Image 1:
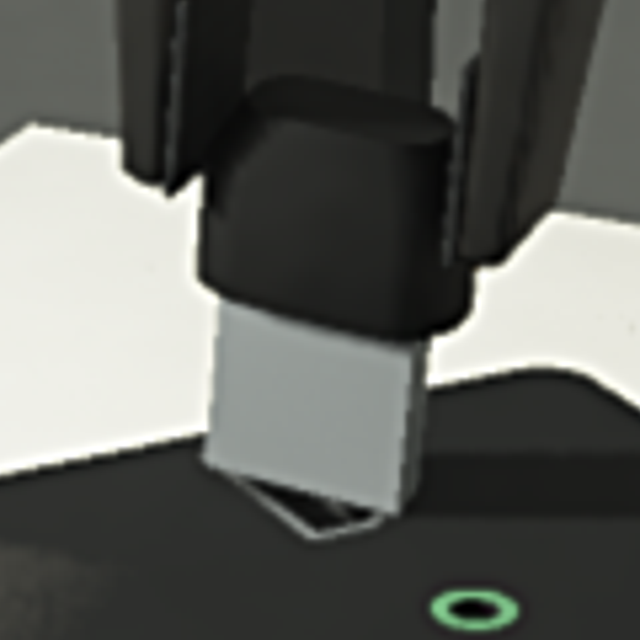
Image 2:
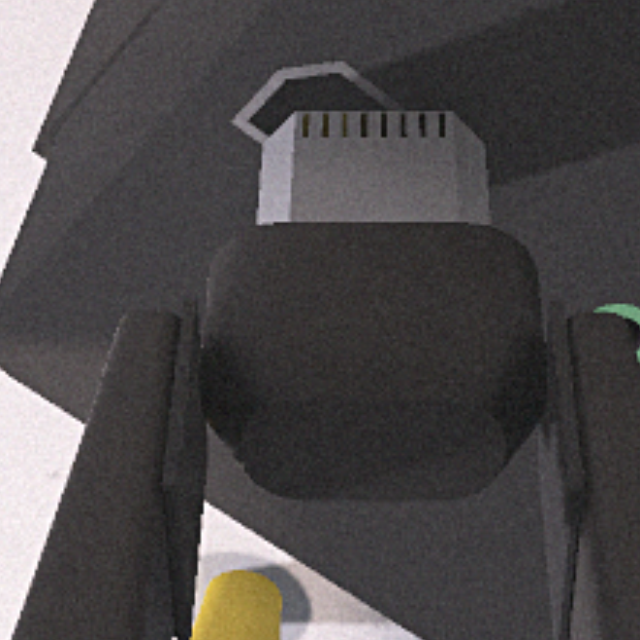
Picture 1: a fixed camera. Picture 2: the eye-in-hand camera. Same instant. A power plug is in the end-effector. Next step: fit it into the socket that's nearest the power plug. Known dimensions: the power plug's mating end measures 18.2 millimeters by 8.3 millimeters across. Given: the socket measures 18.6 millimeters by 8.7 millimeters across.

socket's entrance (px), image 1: [307, 484]
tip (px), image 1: [317, 471]
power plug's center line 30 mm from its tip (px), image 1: [345, 165]
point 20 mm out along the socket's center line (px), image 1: [313, 274]
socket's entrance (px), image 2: [367, 151]
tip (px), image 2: [374, 151]
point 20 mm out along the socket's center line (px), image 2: [345, 293]
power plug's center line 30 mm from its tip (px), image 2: [373, 398]
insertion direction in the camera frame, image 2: [0.08, -0.59, 0.80]
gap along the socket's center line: 1 mm
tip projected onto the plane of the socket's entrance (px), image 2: [375, 144]
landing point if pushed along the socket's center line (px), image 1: [316, 482]
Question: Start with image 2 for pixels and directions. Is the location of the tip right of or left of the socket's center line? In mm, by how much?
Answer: right, 1 mm
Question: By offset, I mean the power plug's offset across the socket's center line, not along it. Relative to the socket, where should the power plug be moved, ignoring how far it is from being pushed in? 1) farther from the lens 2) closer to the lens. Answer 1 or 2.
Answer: 1
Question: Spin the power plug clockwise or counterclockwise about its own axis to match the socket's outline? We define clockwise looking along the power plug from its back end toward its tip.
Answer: clockwise
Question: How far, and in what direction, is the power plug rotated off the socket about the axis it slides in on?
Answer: 39 degrees counterclockwise
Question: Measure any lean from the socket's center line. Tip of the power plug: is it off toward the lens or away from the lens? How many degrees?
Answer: Toward the lens, 3°
